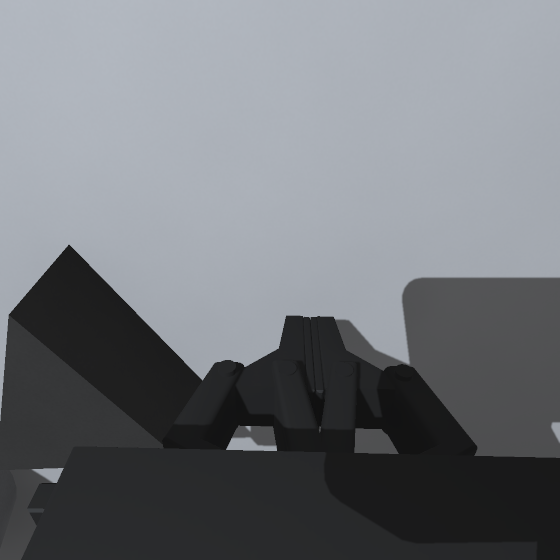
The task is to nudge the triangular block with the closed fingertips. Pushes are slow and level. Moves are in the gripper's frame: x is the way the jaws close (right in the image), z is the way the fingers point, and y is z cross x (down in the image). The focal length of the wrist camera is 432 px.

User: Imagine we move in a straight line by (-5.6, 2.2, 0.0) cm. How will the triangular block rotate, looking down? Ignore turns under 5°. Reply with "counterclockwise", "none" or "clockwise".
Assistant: clockwise

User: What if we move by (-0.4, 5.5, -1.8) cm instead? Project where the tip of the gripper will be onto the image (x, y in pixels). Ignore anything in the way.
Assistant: (290, 489)

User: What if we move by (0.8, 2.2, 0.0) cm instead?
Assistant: (328, 386)

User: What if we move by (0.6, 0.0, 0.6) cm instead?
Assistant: (325, 323)
